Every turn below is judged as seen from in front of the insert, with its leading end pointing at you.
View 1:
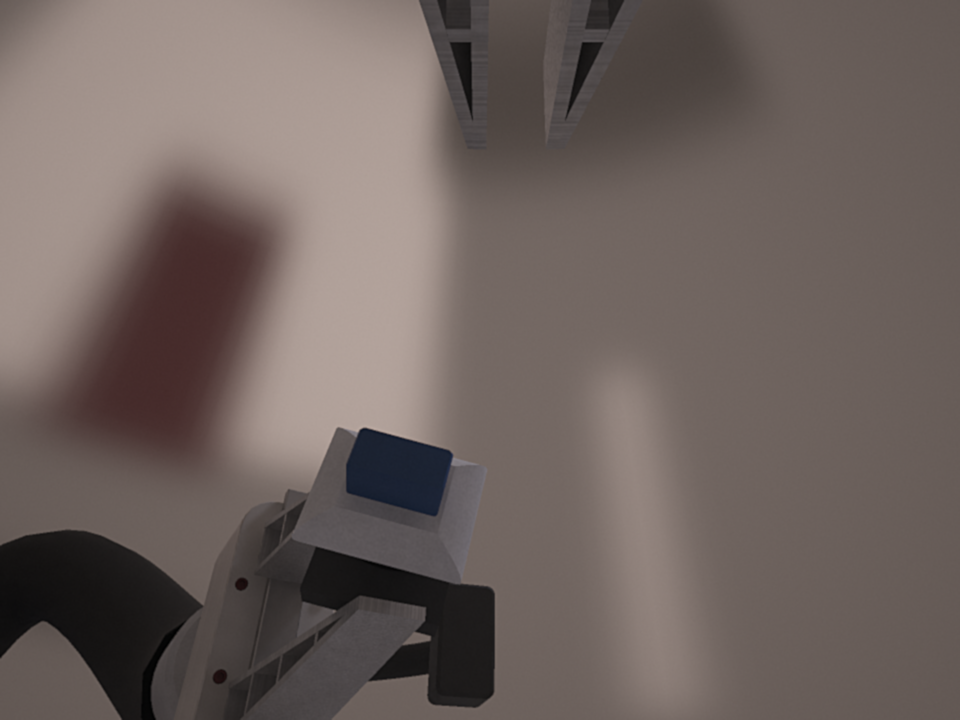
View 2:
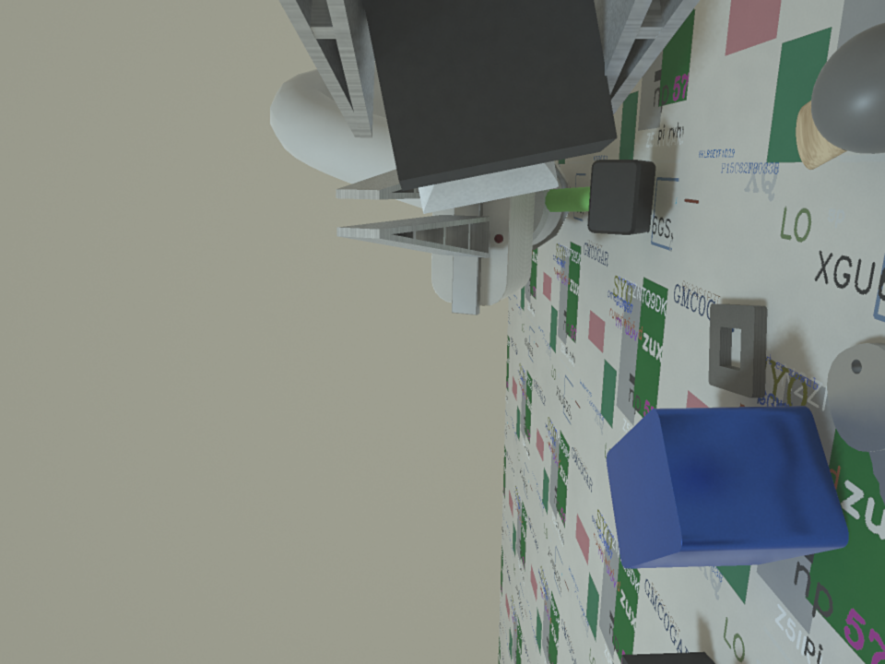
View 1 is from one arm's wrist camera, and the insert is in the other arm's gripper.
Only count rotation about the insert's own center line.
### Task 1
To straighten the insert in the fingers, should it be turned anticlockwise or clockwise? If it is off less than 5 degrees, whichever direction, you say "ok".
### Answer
Anticlockwise
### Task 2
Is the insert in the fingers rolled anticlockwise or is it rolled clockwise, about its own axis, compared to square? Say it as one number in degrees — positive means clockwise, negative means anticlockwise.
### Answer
+11
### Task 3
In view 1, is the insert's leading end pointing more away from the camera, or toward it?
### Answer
Toward
